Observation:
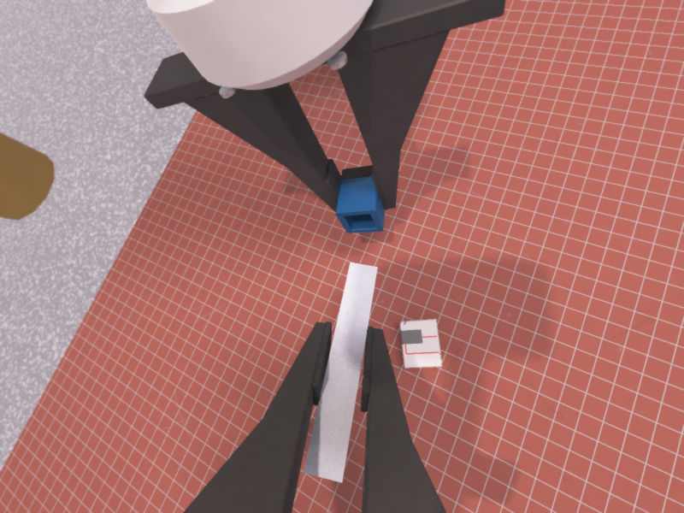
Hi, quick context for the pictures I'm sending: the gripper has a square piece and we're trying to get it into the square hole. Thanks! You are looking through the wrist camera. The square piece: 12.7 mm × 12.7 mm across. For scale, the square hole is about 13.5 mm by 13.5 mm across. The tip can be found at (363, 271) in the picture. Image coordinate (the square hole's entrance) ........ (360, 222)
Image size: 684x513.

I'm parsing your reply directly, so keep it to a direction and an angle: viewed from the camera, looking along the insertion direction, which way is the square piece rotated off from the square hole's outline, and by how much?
clockwise 17°

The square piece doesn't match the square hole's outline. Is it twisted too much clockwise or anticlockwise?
clockwise

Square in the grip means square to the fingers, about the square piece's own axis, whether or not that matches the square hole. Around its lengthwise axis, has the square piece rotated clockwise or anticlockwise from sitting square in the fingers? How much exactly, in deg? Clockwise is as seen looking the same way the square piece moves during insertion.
0 degrees

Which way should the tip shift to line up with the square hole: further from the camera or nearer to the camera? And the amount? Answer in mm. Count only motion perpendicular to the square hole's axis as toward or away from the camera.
Nearer, 2.6 mm

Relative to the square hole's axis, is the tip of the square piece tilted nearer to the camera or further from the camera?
Further

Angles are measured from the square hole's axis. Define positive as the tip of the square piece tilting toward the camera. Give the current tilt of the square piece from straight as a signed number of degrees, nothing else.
-9

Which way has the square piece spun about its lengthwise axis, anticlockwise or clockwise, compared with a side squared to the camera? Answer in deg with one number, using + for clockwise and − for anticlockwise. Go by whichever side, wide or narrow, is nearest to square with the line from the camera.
-3

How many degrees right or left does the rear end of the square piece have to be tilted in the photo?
5° right.

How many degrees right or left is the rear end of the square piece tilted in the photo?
5° left.

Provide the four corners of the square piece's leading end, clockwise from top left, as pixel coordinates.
(350, 262), (377, 266), (375, 280), (350, 275)

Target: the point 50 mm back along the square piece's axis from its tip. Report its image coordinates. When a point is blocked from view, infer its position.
(342, 381)

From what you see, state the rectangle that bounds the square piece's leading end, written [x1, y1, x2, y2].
[350, 262, 377, 280]

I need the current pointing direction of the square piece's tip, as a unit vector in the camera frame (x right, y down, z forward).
[0.20, -0.82, 0.53]

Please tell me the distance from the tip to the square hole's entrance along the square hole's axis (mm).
25.0 mm

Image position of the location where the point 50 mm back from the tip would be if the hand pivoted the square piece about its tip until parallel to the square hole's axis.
(352, 385)

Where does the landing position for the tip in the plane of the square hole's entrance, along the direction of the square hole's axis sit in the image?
(367, 226)
